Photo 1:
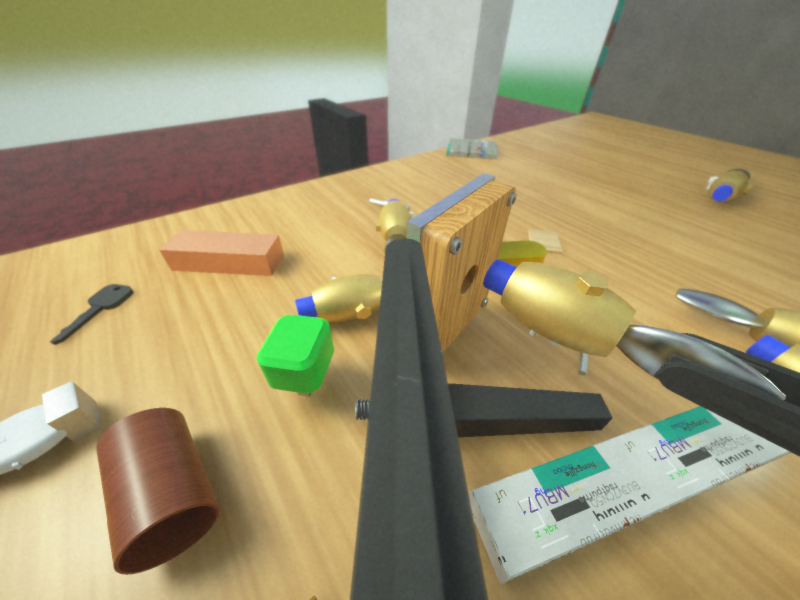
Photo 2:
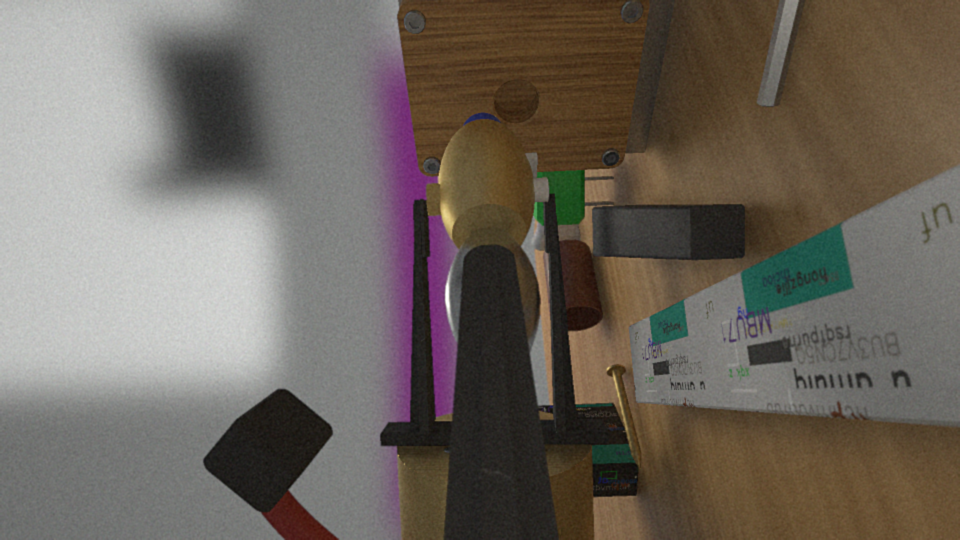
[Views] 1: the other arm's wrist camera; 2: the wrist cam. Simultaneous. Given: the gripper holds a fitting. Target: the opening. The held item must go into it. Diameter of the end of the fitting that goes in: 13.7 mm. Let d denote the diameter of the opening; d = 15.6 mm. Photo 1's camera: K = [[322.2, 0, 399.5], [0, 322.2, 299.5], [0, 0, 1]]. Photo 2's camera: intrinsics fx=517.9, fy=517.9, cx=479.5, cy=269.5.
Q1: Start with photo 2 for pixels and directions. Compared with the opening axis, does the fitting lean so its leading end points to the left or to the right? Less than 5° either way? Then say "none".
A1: none
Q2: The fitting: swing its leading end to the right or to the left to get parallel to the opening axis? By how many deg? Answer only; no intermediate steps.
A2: right, 1°
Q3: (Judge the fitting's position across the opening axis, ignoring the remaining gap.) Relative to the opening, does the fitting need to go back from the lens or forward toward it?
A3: Forward toward the lens, 3 mm.
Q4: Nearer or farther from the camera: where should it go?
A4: nearer
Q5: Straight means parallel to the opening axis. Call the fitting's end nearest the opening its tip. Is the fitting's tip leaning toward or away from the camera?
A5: It's leaning toward the camera.
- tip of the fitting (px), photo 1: (491, 273)
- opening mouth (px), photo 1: (469, 280)
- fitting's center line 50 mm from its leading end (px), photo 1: (611, 329)
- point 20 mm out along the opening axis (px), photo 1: (507, 297)
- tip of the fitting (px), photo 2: (482, 130)
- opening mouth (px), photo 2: (516, 103)
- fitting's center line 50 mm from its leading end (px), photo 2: (488, 226)
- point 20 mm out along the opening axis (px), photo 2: (520, 131)
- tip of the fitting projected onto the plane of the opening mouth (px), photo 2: (482, 115)
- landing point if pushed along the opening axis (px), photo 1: (469, 263)
